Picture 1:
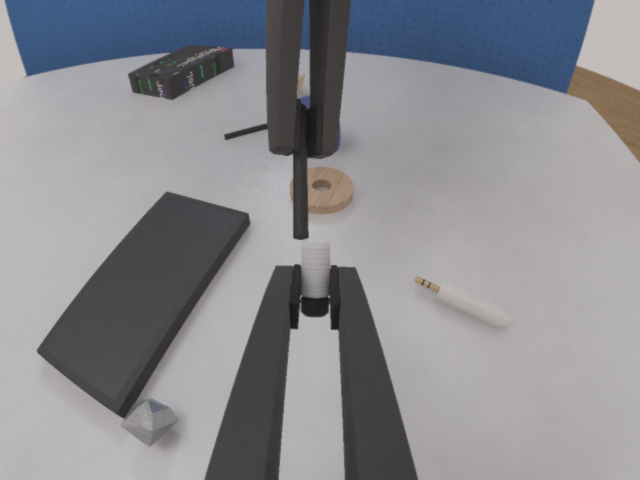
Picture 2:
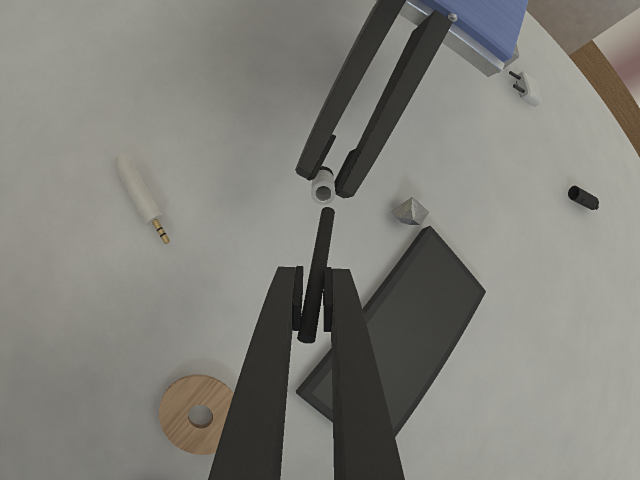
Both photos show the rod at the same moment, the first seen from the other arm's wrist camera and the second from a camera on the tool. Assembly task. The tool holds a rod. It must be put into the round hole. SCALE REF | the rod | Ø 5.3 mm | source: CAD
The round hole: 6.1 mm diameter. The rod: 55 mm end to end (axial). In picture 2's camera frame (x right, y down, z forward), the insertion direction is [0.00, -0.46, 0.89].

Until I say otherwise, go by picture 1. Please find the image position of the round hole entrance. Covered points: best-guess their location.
(316, 241)

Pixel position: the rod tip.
(301, 237)

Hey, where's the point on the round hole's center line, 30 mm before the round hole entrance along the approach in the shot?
(318, 149)

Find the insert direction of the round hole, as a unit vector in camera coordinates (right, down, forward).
[-0.02, 1.00, 0.05]

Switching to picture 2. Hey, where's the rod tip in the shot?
(328, 212)

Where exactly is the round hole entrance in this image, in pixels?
(323, 193)

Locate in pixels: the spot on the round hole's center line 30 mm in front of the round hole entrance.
(323, 227)

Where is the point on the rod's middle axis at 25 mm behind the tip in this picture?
(319, 261)

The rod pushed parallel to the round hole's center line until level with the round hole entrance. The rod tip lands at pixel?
(328, 211)

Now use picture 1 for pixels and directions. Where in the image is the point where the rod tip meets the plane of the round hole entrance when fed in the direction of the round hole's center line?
(300, 240)

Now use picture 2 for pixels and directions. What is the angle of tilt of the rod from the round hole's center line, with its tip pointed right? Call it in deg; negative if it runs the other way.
8

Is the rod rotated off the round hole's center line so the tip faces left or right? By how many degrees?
8 deg right

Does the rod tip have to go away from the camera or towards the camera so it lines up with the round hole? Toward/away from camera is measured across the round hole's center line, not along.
Towards

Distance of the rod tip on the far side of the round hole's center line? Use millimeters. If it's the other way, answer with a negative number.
7

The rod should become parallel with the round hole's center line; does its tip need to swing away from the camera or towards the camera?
Away

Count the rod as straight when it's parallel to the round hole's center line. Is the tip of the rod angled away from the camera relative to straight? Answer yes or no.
no

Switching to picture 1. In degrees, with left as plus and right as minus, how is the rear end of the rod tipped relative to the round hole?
+2°

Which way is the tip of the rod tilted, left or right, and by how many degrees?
Right, 2 degrees
